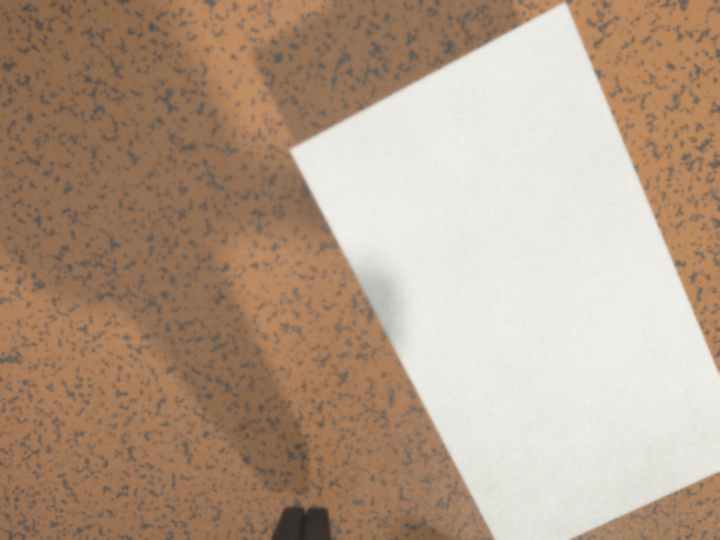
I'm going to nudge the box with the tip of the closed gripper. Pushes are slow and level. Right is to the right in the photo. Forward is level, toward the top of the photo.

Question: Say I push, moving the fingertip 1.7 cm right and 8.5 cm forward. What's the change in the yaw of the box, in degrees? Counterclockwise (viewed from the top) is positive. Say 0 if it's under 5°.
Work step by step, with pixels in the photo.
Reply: The push goes from [306, 528] to [382, 153].
In the photo, it goes mostly up.
The center of mass is at [516, 299].
The push's line passes left of the center of mass.
Pushing up, left of the center of mass, turns it clockwise.
Answer: -21

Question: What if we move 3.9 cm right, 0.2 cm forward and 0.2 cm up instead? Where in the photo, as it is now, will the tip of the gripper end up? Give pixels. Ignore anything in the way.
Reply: [474, 525]
